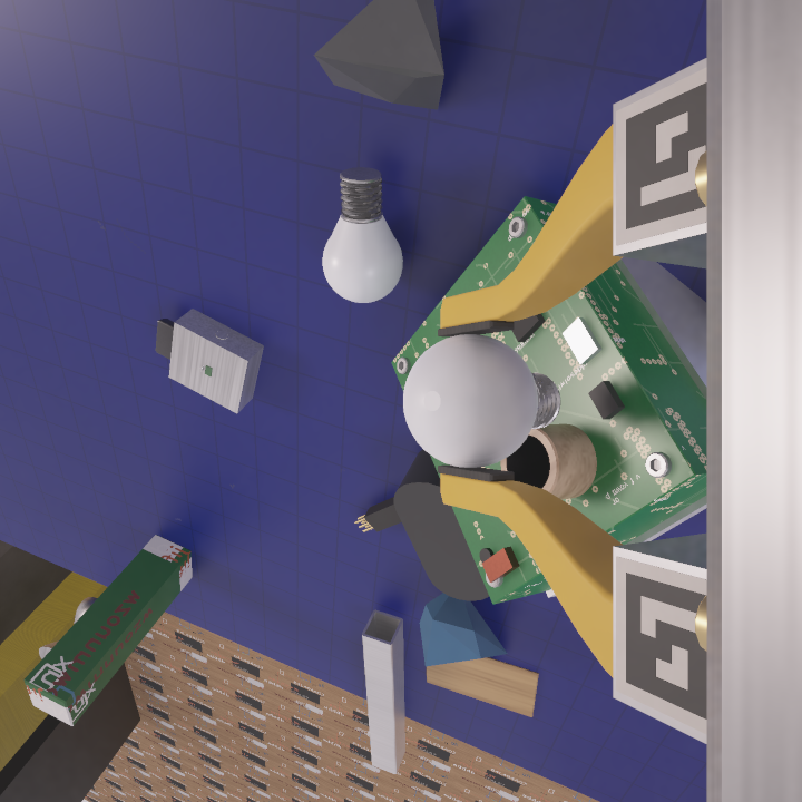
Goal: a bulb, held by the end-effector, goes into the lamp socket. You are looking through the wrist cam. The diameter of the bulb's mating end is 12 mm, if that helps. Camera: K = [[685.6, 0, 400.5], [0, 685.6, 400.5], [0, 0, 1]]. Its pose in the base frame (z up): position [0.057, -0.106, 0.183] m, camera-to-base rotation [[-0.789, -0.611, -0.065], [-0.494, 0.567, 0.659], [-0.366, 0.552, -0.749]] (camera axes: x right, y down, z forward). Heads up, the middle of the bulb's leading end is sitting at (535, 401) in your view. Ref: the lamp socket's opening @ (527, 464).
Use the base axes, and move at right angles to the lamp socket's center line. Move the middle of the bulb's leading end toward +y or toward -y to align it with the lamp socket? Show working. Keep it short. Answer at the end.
Move toward the bottom of the picture ≈ 13.5 mm, along [-0.64, 0.51, 0.58]
Move further from the camera ≈ 7.0 mm, along [0.38, 0.86, -0.34]
y: 13.5 × 0.51 + 7.0 × 0.86 = 12.9 mm
Answer: +y
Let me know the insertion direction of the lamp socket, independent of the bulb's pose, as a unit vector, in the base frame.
[-0.67, 0.00, -0.74]
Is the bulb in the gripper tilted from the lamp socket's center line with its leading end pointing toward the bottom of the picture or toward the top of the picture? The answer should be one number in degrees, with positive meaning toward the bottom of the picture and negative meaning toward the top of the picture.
-1
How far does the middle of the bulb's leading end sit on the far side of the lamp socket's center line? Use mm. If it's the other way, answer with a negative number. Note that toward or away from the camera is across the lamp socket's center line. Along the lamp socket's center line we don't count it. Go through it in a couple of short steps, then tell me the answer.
Leading end at (535, 401), lamp socket at (527, 464)
Gap along the axis ≈ 4.0 mm
Pushed straight in, it lands at (548, 401)
Its miss has a component of 24.4 px nearer to the camera
Scale that way ≈ 3.51 px/mm
Offset = 24.4 / 3.51 = 7.0 mm
Answer: -7.0
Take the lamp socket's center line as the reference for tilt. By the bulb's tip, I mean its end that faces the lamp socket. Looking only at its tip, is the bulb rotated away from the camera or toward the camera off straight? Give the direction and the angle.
Away from the camera, 16°
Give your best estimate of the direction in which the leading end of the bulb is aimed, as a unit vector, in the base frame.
[-0.53, 0.23, -0.82]
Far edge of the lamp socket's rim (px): (506, 464)
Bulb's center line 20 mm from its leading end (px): (487, 401)
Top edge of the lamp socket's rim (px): (525, 434)
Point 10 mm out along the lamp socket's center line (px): (494, 466)
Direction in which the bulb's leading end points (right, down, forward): [0.60, 0.00, 0.80]
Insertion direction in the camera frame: [0.80, 0.00, 0.60]
